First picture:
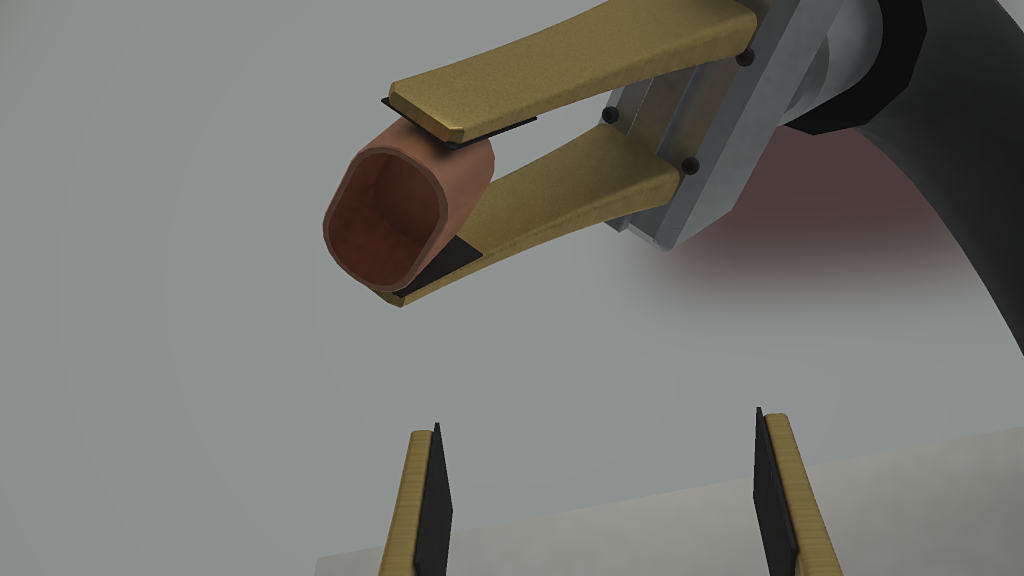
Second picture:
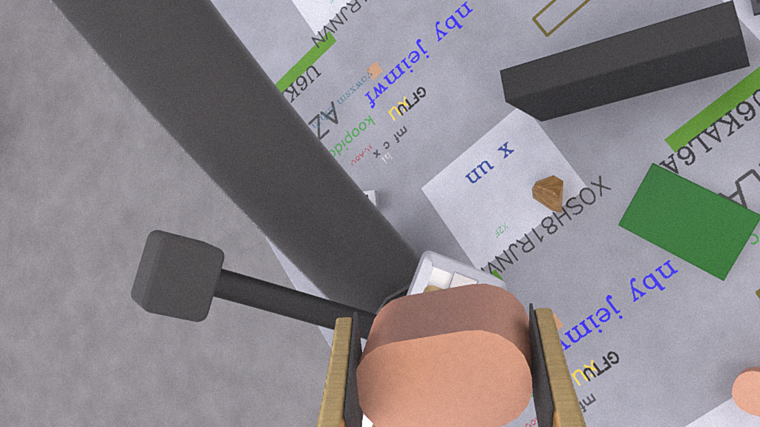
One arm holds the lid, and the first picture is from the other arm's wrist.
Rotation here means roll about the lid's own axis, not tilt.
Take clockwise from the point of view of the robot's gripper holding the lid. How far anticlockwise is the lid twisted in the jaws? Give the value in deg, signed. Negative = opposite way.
10.7
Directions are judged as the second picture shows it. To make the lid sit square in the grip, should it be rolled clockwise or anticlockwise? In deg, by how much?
Clockwise, 10.7°
